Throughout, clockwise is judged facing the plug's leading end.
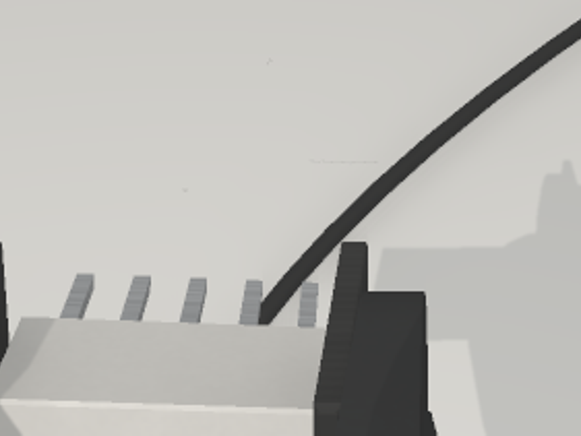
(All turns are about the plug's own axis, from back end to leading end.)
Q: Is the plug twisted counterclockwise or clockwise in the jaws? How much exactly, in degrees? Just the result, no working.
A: 4° counterclockwise
